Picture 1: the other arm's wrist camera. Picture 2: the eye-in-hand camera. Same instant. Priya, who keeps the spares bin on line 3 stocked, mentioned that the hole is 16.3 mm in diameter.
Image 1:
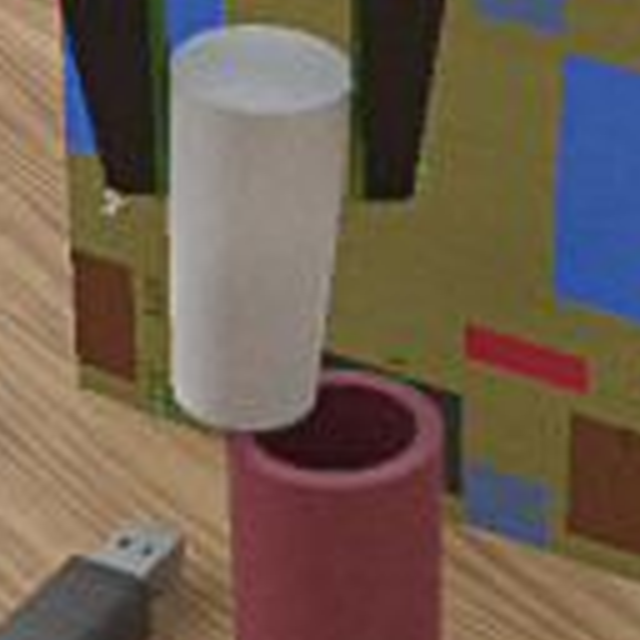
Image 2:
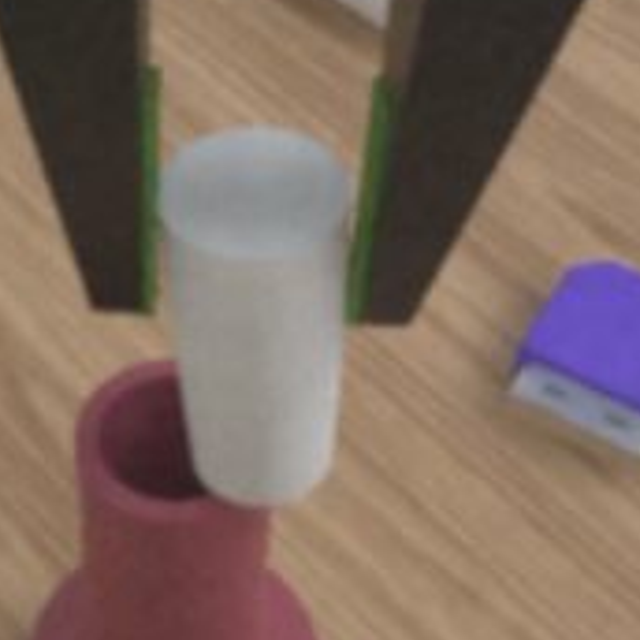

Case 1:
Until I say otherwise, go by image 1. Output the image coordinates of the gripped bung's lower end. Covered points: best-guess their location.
(244,388)

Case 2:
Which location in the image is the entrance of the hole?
(334,426)

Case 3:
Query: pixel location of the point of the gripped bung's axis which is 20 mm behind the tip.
(253,212)

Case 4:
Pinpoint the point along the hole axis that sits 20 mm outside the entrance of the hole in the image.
(332,245)

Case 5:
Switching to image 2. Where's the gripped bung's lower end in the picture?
(262,451)

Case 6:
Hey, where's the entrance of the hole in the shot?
(176,436)

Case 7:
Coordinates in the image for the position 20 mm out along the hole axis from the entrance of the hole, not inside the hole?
(176,307)

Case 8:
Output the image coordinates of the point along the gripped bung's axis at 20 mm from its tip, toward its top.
(258,314)

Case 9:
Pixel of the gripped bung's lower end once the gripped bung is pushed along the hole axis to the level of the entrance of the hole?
(261,463)

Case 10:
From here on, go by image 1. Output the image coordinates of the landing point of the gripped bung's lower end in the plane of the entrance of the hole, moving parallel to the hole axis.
(245,406)

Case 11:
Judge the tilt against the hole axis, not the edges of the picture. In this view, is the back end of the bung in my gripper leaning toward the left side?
No

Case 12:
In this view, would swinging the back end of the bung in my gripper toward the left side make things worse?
No

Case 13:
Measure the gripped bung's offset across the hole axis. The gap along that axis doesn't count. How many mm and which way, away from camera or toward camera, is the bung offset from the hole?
3.7 mm away from the camera.

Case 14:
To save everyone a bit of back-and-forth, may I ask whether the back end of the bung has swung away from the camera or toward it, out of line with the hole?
Toward

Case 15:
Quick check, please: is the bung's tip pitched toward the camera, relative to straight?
No
